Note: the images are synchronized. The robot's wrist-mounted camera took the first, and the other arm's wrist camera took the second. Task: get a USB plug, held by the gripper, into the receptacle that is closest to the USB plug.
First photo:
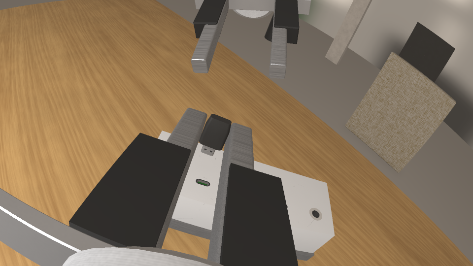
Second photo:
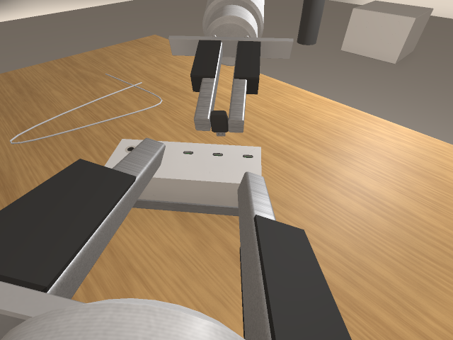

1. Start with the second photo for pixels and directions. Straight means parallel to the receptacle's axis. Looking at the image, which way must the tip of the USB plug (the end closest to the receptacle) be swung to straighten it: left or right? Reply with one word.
left
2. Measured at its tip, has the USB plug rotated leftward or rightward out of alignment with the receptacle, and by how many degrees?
Rightward, 4°
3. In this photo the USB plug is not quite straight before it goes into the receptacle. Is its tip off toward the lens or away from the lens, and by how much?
Away from the lens, 9°
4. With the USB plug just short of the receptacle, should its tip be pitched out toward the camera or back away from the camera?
Out toward the camera
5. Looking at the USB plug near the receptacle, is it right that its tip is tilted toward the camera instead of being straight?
No
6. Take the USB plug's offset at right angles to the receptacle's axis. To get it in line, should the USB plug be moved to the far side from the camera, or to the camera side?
To the far side from the camera, 3.6 mm.
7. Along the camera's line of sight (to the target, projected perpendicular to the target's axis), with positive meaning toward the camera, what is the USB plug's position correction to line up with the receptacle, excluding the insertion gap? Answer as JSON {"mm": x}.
{"mm": -3.6}
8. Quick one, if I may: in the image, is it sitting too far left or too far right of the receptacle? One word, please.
right
